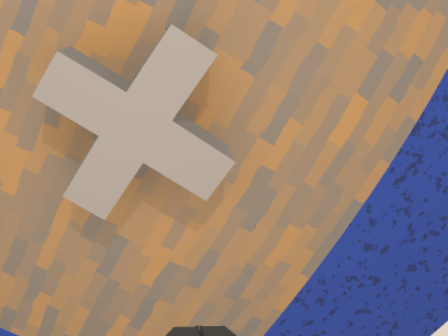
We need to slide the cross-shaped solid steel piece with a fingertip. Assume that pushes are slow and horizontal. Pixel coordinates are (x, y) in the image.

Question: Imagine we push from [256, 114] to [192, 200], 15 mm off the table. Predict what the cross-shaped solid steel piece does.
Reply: It slides, and turns clockwise by about 40° (seen from above).
